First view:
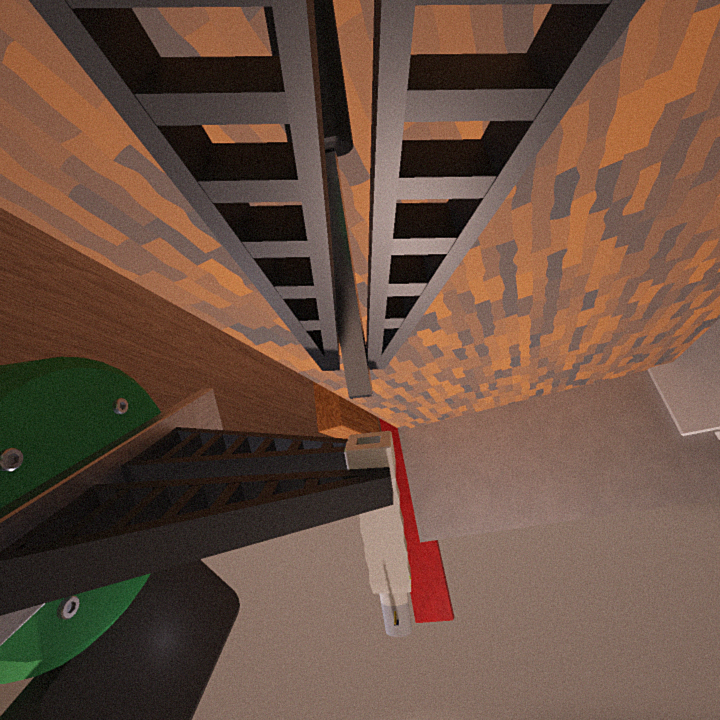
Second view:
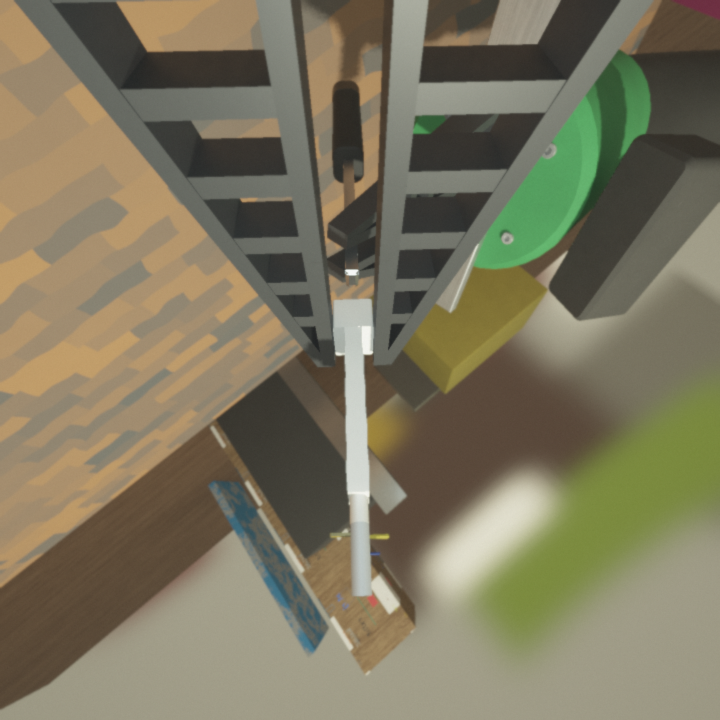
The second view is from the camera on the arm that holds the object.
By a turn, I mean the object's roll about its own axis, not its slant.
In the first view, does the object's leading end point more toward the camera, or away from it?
Toward
